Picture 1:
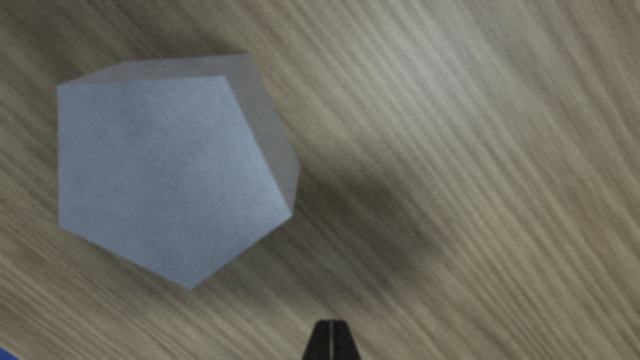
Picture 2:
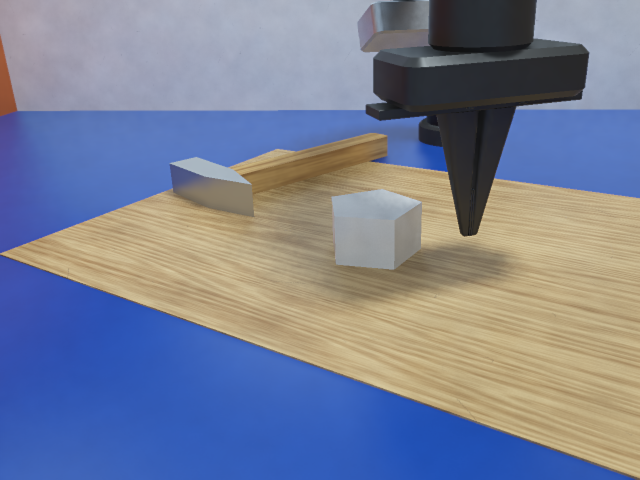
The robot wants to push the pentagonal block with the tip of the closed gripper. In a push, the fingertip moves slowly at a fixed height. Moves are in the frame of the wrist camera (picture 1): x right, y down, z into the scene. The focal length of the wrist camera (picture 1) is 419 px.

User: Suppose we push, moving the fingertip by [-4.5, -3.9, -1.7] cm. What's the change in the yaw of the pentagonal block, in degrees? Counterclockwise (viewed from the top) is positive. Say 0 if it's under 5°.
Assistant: -20
